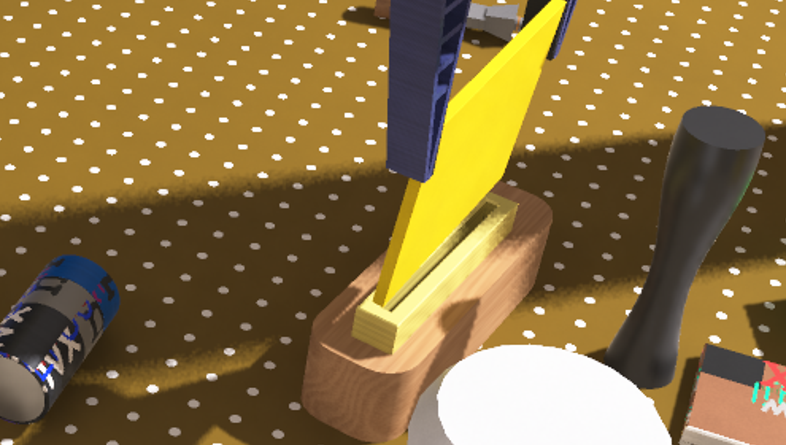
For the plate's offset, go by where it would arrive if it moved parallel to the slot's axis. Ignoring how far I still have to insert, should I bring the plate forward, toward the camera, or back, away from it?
I should bring it back.
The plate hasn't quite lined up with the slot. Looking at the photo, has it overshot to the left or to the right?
It has overshot to the left.
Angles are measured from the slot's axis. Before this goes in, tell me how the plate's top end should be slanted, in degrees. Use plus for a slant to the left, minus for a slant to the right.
+4°
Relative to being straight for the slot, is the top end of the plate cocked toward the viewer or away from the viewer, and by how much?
Toward the viewer, 8°
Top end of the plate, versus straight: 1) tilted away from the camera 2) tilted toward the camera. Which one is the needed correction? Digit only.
1
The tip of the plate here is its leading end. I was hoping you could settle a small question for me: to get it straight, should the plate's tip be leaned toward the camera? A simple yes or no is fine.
Yes
